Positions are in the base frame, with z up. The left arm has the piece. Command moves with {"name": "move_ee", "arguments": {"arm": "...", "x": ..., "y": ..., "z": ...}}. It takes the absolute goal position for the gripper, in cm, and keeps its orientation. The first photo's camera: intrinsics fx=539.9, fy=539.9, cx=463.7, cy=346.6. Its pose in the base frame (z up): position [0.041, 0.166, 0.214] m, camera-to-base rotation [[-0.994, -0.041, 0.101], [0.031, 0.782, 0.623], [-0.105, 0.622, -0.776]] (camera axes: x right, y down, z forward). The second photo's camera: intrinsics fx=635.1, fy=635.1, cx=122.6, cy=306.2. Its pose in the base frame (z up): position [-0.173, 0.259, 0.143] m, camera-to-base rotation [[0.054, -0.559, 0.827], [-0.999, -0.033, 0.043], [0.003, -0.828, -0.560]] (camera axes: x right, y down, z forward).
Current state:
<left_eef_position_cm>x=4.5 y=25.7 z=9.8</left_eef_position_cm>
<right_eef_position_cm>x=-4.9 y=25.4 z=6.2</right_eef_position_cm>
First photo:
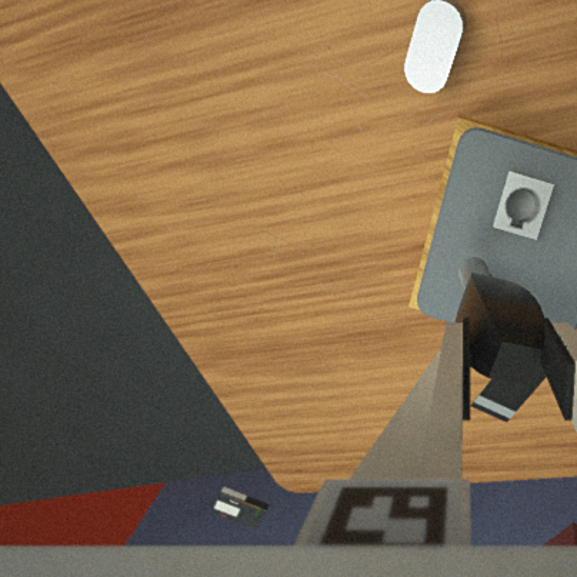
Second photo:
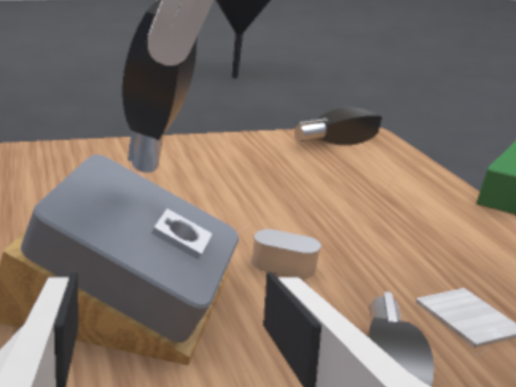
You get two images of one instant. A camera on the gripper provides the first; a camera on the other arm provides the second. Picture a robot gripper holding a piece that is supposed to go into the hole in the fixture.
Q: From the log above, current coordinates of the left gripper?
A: x=4.5 y=25.7 z=9.8

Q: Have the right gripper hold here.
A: {"name": "move_ee", "arguments": {"arm": "right", "x": -4.9, "y": 25.4, "z": 6.2}}

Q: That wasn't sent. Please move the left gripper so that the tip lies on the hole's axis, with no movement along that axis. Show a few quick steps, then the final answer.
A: Now at x=4.5 y=25.7 z=9.8
Move by x=-1.7 y=-1.9 z=-1.0
x: 4.5 - 1.7 = 2.8
y: 25.7 - 1.9 = 23.8
z: 9.8 - 1.0 = 8.8
Answer: {"name": "move_ee", "arguments": {"arm": "left", "x": 2.8, "y": 23.8, "z": 8.8}}
